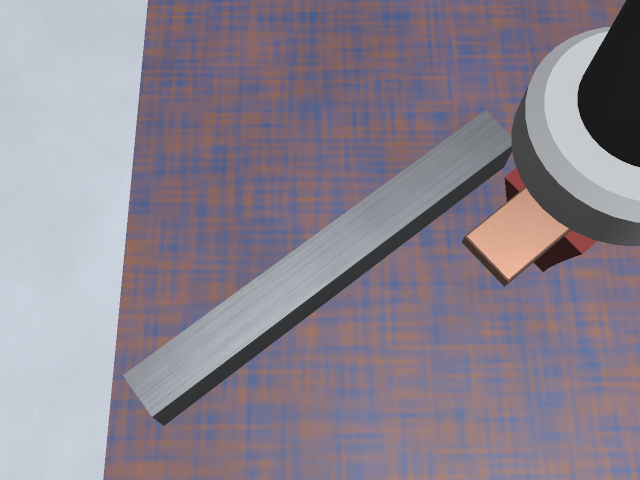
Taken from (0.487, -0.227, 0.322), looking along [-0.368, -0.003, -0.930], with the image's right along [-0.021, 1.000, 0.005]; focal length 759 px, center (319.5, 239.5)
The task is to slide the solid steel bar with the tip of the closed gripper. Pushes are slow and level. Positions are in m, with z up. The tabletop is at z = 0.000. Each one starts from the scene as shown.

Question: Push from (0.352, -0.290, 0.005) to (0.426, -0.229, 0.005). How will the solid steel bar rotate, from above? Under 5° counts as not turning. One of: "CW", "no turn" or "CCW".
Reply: CCW

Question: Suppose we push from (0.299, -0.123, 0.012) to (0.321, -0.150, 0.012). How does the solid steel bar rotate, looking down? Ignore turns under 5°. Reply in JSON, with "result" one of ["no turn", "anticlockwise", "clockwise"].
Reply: {"result": "no turn"}

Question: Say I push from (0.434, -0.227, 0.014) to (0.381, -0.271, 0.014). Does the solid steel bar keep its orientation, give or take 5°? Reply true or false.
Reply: false

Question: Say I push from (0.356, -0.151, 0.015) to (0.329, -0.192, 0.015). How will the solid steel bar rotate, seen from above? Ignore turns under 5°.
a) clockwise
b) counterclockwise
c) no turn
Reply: b

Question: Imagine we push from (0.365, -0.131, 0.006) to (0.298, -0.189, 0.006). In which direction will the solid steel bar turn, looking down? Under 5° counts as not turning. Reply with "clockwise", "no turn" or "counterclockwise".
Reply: counterclockwise

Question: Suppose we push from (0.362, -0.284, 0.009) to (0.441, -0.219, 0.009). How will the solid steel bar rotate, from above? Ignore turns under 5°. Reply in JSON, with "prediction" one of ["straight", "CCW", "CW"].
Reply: {"prediction": "CCW"}
